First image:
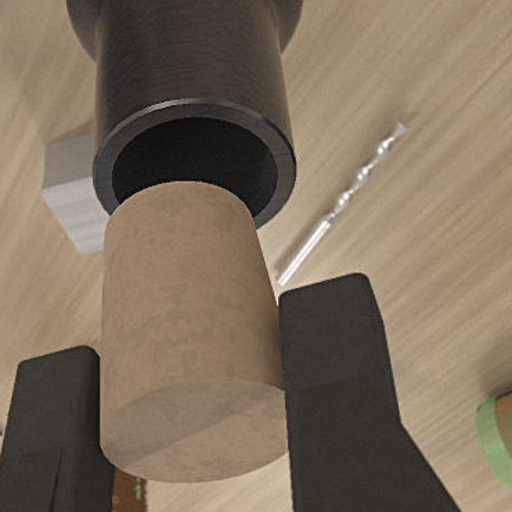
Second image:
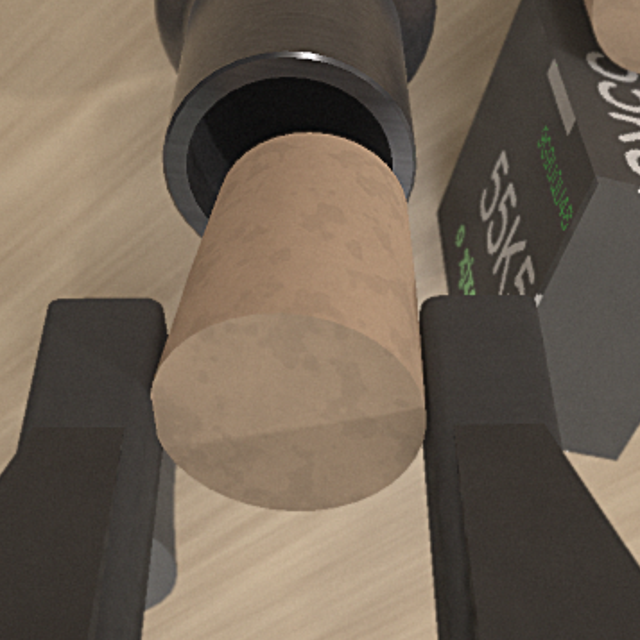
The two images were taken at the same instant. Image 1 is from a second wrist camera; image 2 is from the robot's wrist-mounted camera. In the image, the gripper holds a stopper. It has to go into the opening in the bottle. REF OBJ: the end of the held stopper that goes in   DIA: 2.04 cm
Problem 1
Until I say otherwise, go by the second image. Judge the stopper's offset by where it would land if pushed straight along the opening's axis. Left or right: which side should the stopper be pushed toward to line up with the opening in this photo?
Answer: left
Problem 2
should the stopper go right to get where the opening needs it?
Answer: no
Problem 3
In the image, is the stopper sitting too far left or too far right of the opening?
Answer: Right
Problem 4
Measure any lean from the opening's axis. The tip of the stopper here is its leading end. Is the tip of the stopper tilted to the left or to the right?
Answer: The tip is tilted to the right.
